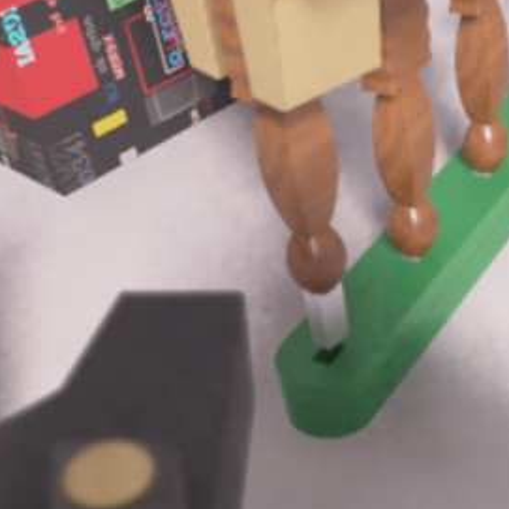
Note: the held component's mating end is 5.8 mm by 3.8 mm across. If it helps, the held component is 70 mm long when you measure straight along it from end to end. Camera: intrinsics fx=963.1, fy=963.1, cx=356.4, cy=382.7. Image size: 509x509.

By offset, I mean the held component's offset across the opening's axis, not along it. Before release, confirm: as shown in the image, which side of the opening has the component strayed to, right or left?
Right
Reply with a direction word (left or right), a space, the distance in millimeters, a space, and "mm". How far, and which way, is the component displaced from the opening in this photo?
right 1.0 mm
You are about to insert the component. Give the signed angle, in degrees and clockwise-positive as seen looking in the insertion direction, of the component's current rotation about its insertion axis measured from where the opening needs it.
+10°
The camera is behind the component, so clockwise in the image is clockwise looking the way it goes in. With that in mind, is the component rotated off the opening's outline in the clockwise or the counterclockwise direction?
It's rotated off in the clockwise direction.
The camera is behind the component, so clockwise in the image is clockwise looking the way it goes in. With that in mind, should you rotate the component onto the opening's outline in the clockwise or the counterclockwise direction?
Rotate it in the counterclockwise direction.
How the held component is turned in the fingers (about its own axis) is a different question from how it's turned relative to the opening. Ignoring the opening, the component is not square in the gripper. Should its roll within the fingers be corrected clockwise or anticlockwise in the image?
Clockwise
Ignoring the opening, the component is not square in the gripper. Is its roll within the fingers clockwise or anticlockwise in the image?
Anticlockwise
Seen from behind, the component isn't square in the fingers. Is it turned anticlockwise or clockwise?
anticlockwise
